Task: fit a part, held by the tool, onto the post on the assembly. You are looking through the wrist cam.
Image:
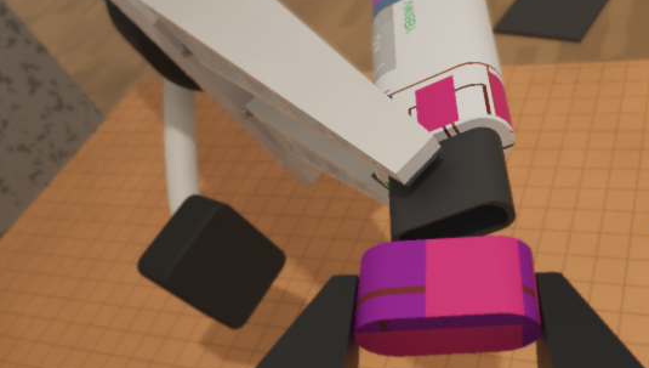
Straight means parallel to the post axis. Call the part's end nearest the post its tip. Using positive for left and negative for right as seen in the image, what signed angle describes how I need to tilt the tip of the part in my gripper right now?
4°

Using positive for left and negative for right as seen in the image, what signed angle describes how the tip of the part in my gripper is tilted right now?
-4°

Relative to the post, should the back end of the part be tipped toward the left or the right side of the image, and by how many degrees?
Toward the right side, 4 degrees

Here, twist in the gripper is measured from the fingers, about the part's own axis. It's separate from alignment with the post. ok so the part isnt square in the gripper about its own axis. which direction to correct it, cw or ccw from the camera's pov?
cw

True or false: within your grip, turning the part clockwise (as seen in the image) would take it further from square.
False

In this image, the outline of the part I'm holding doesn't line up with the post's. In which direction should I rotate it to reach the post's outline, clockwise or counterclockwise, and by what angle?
Counterclockwise, 20°.

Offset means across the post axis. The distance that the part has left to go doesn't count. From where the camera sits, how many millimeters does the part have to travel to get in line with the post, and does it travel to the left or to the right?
2.0 mm, to the right

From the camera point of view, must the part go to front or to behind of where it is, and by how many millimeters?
To behind, 6.2 mm
